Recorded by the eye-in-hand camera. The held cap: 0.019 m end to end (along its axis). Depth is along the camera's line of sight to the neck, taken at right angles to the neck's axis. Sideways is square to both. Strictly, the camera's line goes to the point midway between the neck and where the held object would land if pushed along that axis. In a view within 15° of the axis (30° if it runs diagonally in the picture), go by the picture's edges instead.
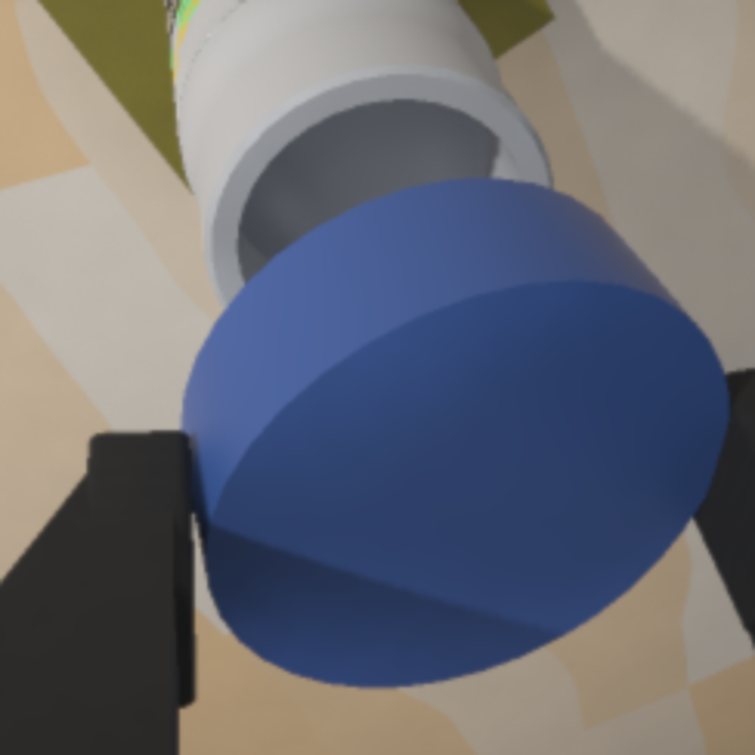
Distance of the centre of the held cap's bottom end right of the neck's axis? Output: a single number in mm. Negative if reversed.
-1.8
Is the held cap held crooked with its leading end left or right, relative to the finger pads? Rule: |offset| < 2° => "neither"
Left
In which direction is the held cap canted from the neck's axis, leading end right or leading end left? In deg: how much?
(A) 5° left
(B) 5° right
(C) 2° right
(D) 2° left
A
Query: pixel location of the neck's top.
(385, 235)
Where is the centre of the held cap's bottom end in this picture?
(425, 396)
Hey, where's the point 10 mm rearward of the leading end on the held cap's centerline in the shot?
(454, 456)
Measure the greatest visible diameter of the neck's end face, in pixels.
347
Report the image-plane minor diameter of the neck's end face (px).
286
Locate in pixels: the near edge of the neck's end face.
(330, 89)
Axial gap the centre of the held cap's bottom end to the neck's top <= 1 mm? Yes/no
No
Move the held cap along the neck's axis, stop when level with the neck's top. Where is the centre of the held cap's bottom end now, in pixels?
(371, 237)
